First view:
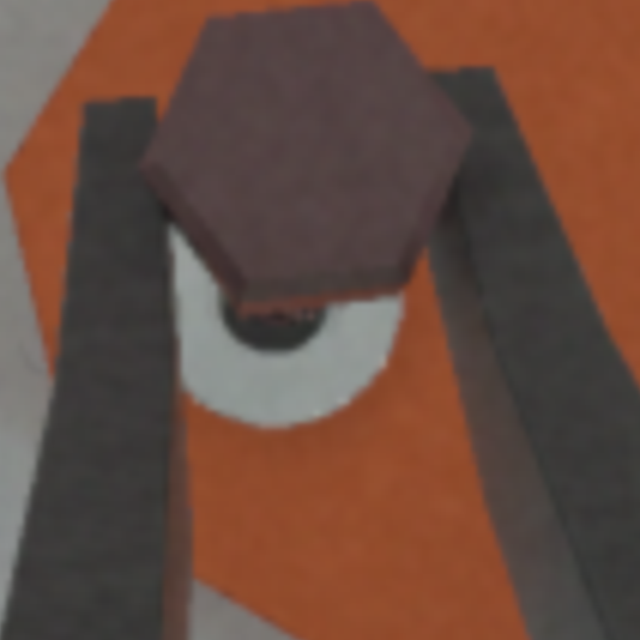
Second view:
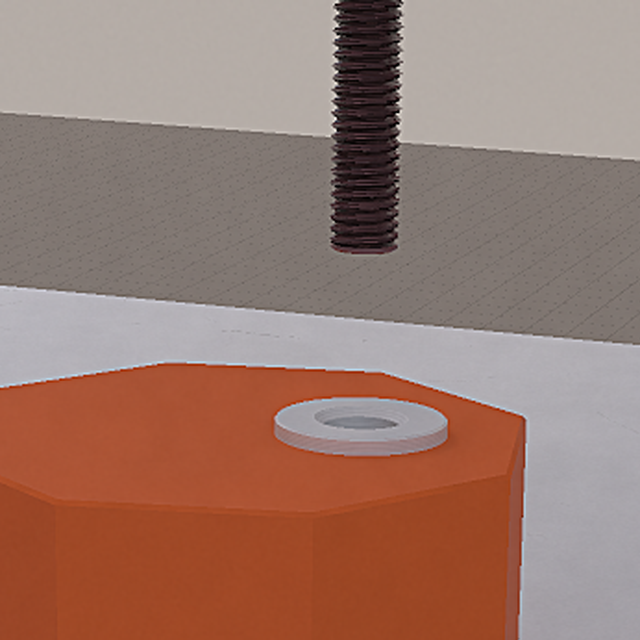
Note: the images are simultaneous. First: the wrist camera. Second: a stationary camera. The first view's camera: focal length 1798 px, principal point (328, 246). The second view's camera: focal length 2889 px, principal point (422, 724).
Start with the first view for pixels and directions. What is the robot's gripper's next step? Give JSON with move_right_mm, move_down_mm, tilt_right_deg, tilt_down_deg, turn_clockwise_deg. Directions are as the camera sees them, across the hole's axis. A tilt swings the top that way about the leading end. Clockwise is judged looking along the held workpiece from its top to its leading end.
{"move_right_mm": -0.1, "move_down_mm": -0.1, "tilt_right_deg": 0, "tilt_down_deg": 0, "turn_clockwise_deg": 0}

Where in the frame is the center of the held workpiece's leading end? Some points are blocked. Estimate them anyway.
(281, 268)

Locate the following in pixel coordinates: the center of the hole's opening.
(274, 296)

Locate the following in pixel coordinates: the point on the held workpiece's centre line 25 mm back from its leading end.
(289, 234)

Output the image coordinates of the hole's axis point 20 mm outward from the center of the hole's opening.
(278, 277)

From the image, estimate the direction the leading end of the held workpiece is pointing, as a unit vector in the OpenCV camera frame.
[-0.05, 0.13, 0.99]

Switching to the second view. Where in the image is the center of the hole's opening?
(361, 417)

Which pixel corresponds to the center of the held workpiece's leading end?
(364, 248)

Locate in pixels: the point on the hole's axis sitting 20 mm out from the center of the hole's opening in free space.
(363, 302)

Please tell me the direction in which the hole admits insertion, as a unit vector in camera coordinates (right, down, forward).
[-0.02, 0.94, 0.34]

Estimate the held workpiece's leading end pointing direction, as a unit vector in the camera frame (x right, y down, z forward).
[-0.03, 0.94, 0.34]

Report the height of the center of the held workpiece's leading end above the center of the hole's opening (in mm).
29.3

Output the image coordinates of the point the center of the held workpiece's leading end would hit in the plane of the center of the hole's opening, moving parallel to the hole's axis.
(361, 417)

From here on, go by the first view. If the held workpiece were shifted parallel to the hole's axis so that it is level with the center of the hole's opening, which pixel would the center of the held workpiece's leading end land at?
(275, 297)
